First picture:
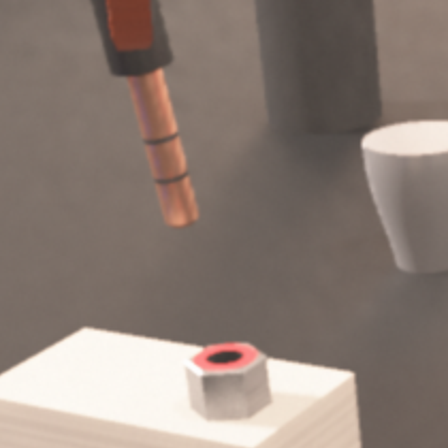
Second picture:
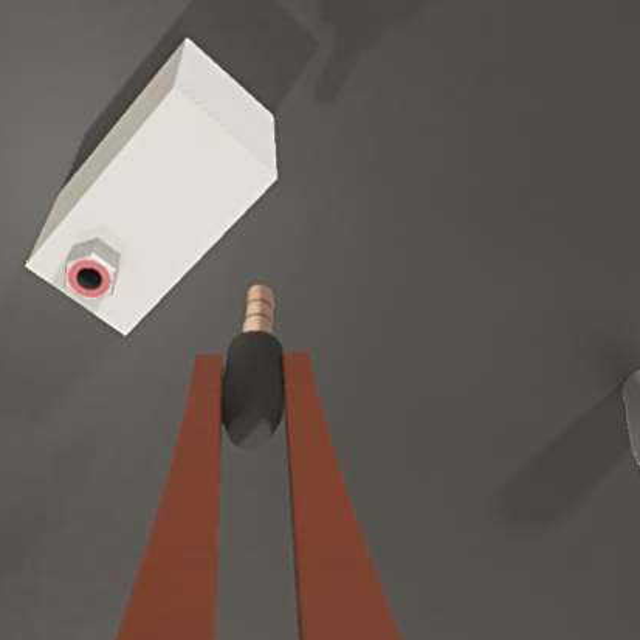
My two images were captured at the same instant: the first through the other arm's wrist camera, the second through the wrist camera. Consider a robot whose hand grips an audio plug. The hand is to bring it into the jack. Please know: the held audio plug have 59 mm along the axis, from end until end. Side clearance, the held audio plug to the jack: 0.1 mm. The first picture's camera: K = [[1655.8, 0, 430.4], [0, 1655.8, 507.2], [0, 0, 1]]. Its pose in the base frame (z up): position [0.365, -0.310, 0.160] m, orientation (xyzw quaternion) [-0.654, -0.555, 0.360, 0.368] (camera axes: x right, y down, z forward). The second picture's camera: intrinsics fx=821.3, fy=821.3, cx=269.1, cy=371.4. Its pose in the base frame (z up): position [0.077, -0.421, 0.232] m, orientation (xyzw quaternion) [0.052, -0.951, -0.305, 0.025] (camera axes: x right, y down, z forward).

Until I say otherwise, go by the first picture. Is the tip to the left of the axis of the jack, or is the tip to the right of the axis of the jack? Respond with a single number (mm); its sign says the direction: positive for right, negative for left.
-4.0
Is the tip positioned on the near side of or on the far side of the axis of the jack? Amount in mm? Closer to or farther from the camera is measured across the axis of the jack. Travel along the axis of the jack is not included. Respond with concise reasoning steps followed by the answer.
The first picture: tip at [183, 223], jack at [224, 357]
The second picture: tip at [260, 295], jack at [89, 278]
Let g be the gap along the axis, d the offset away from the first picture's camera, and s the offset to the right in the first picture
s ≈ -4.0 mm
In the first picture it looks 25.5 mm out along the axis: 0.93 g + 0.38 d = 25.5
In the second picture it looks 38.2 mm across the axis (right is positive): 0.95 d + 0.32 s = 38.2
Solving: g = 10.4 mm, d = 41.6 mm
Answer: far side, 41.6 mm
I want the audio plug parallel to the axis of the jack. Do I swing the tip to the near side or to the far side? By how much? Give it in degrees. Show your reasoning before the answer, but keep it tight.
If it were straight, the audio plug would be seen about 72° from end-on
It's seen about 70° from end-on
Its back end leans 72 - 70 = 2° to the near side, so its tip points to the far side
Answer: near side, 2°
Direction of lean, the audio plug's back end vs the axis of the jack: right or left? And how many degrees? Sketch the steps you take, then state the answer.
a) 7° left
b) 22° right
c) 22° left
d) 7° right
Tip at [183, 223]
30 mm back along its center line: [142, 65]
If it were straight, that would be at [161, 60]
The difference has a component of 19.4 px left
At about 5.71 px/mm, that's 19.4 / 5.71 = 3.4 mm
Its back end leans asin(3.4 / 30) = 7° that way, so its tip points right
Answer: a
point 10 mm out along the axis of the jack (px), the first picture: [217, 301]
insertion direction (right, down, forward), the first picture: [0.06, 0.88, 0.47]
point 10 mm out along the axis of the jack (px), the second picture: [82, 299]
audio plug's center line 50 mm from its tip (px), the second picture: [251, 406]
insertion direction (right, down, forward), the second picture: [-0.02, -0.58, 0.81]
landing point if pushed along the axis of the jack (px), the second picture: [259, 273]
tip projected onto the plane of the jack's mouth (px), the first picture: [190, 276]
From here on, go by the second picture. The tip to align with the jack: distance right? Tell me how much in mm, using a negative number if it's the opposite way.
-40.8
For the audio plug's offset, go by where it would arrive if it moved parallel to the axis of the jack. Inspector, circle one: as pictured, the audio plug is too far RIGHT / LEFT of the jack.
Right
